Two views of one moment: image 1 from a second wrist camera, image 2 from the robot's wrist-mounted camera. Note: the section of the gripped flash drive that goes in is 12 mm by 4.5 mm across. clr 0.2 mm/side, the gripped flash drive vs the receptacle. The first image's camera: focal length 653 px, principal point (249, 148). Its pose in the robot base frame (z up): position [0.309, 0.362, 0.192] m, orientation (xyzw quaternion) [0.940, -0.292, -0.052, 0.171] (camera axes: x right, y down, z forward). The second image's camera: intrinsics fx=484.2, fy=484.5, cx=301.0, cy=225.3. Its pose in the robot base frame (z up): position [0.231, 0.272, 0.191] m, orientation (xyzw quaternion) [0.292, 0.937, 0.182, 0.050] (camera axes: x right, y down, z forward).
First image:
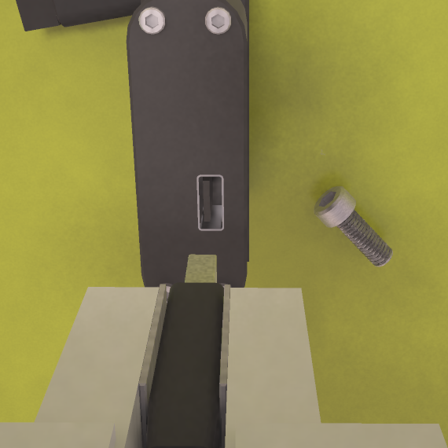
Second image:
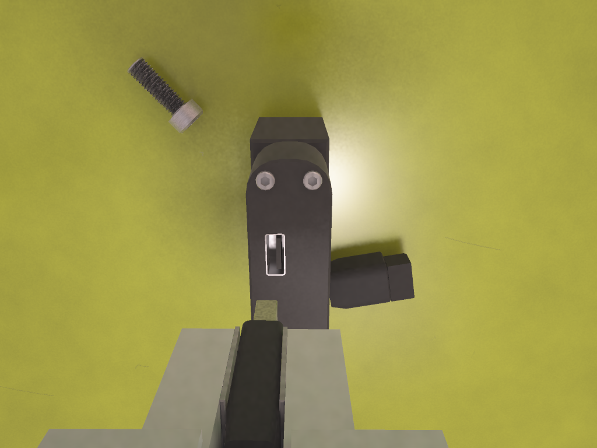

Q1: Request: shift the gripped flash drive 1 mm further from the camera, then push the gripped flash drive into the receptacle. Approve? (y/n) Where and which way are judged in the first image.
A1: Yes. It's already straight, so go ahead.
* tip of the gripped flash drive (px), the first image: (203, 285)
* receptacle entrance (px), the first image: (210, 203)
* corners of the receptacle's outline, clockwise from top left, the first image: (198, 176), (221, 176), (222, 229), (200, 229)
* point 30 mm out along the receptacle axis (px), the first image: (201, 279)
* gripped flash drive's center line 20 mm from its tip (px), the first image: (194, 367)
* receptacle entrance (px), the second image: (275, 254)
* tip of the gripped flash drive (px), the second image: (267, 323)
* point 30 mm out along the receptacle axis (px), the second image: (270, 311)
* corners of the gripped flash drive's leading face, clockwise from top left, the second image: (256, 299), (277, 299), (277, 346), (257, 346)
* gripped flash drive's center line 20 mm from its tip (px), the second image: (260, 383)
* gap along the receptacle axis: 33 mm
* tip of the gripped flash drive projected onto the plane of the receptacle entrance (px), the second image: (273, 257)
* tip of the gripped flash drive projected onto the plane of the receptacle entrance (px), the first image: (213, 199)
